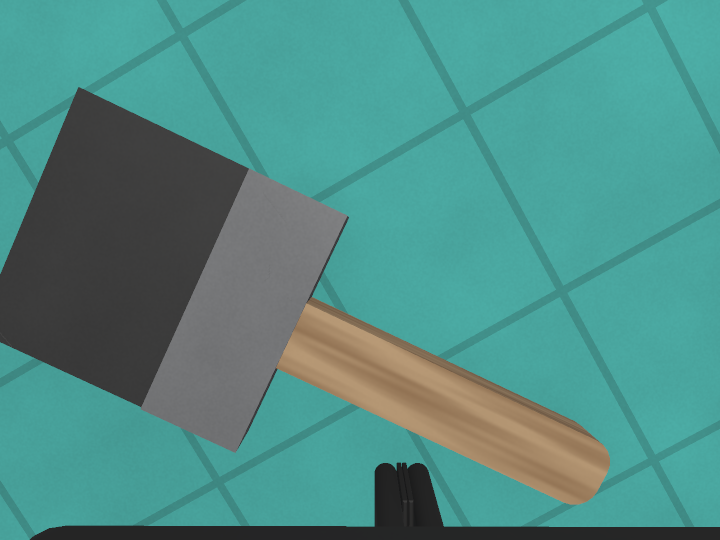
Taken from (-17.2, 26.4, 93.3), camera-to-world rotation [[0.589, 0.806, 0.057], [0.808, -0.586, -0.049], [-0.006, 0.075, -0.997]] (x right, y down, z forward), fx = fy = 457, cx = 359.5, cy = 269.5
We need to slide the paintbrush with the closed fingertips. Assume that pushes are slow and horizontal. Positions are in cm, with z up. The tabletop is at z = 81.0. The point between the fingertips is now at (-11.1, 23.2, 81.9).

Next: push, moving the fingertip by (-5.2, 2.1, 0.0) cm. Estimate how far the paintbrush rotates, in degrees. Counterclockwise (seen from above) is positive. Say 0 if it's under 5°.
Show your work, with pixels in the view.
The push goes from (401, 497) to (348, 291).
In the view, it goes mostly up.
The center of mass is at (257, 313).
The push's line passes right of the center of mass.
Pushing up, right of the center of mass, turns it counterclockwise.
Answer: 28

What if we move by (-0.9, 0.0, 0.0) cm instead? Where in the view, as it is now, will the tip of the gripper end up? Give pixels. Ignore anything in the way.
(382, 472)
